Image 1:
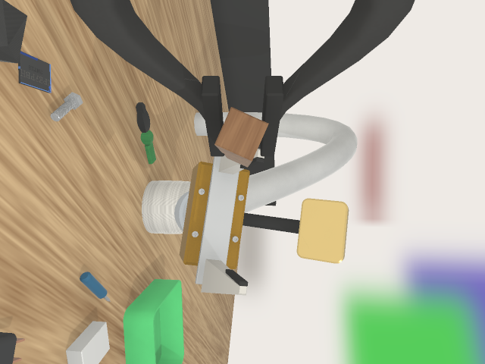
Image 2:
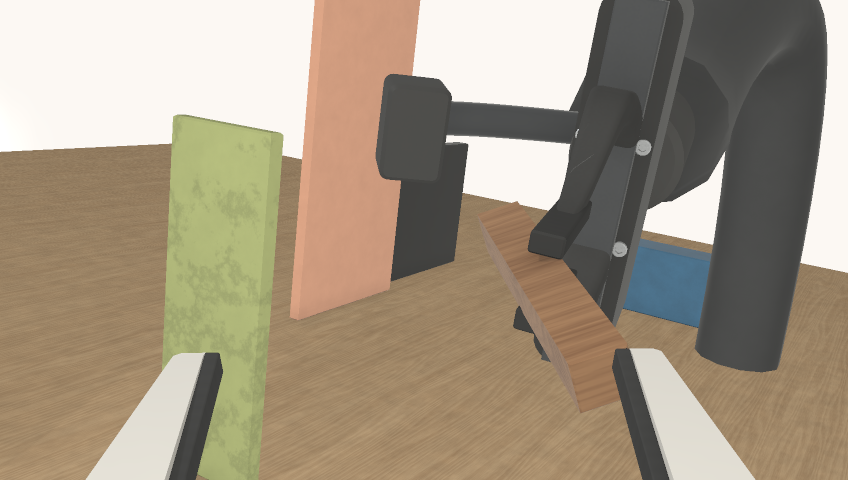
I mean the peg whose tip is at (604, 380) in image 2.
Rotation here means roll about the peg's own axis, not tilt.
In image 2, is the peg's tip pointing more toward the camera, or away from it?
toward
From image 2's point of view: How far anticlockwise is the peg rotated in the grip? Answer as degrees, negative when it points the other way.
24
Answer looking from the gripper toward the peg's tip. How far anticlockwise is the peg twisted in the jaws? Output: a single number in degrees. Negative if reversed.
-24
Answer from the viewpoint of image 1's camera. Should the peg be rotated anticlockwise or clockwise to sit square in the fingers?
anticlockwise
